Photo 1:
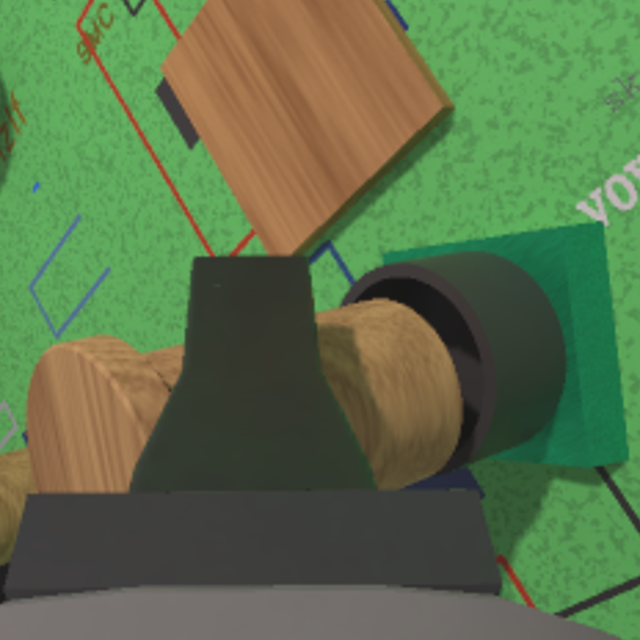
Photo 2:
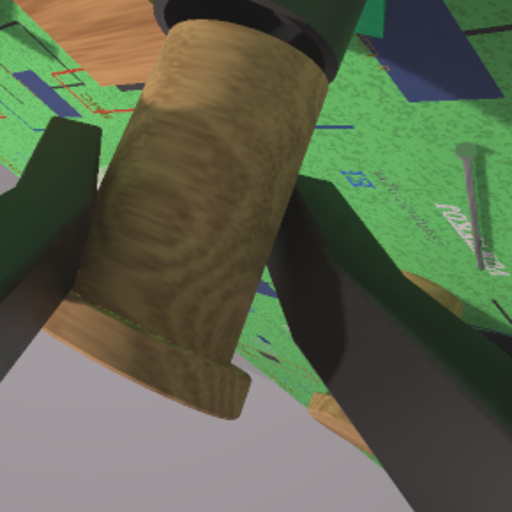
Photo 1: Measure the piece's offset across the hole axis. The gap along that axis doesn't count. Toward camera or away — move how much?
0.8 mm toward the camera.
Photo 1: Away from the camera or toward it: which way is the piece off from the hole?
away
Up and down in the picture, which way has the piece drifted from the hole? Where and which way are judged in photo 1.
Down
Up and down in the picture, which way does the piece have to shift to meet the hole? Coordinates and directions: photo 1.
Up
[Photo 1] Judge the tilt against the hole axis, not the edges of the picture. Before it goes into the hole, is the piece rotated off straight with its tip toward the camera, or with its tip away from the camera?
It's rotated with its tip toward the camera.
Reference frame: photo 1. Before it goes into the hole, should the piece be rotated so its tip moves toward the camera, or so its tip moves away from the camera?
It should be rotated so its tip moves away from the camera.
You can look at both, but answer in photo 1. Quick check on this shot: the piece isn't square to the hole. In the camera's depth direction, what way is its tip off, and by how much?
Toward the camera, 2.7°
